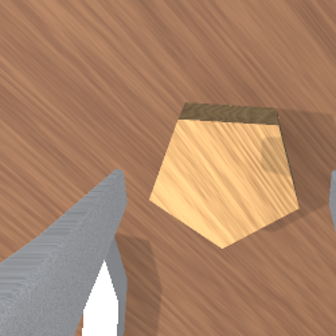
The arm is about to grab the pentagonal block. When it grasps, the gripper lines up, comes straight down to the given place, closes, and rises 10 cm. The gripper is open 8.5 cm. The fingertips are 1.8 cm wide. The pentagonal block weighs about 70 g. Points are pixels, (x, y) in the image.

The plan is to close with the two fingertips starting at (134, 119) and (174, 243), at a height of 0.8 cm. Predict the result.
It slips out as the fingers close.
